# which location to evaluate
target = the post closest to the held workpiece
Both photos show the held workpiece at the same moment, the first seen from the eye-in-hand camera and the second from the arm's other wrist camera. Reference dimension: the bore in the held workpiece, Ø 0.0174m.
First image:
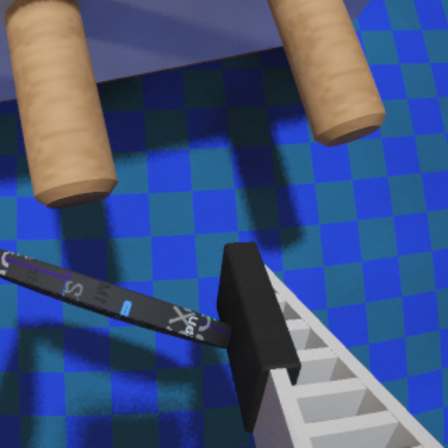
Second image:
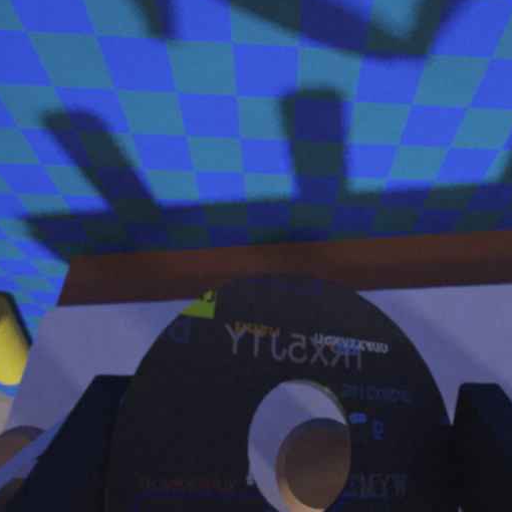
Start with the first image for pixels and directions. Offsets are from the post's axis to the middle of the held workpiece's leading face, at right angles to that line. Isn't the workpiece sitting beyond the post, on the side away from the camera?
Yes

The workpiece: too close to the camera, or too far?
Too far

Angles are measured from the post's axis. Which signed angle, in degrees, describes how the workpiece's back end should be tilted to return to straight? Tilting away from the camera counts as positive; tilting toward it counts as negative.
+2.7°

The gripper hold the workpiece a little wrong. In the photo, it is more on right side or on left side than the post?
Right side

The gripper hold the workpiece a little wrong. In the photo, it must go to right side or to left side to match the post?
Left side

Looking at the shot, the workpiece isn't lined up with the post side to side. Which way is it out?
Right

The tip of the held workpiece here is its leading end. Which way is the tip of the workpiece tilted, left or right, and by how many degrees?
Right, 30.5 degrees

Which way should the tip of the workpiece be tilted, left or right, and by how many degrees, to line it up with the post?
Left, 30.5 degrees
